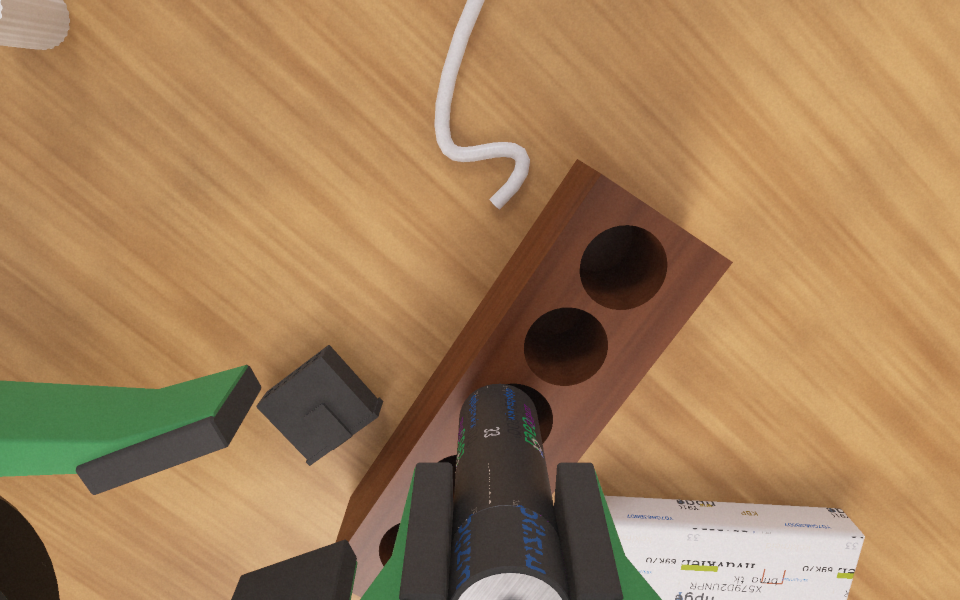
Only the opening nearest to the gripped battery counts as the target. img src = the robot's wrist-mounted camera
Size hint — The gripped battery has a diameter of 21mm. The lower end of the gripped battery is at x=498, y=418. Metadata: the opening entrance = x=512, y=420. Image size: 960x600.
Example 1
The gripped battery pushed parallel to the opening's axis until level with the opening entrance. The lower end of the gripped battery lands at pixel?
x=498, y=416
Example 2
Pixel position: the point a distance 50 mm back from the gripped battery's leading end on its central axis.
x=505, y=540
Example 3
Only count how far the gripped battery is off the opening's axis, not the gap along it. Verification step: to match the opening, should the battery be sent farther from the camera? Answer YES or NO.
YES
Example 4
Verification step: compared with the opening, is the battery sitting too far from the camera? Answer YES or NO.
NO
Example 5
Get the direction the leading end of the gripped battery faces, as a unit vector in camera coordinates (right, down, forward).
[0.00, -0.30, 0.95]
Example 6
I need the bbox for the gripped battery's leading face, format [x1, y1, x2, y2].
[459, 383, 537, 453]
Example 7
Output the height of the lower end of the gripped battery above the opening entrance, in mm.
2 mm
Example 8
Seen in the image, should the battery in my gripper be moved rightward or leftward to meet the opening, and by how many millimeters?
Rightward, 4 mm
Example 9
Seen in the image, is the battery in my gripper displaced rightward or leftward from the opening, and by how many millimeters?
Leftward, 4 mm
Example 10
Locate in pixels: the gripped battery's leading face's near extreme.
x=495, y=383
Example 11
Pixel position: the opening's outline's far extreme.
x=515, y=456
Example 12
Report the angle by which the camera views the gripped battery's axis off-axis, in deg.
28 degrees
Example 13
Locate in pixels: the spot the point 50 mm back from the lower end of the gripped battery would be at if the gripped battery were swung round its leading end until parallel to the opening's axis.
x=505, y=540
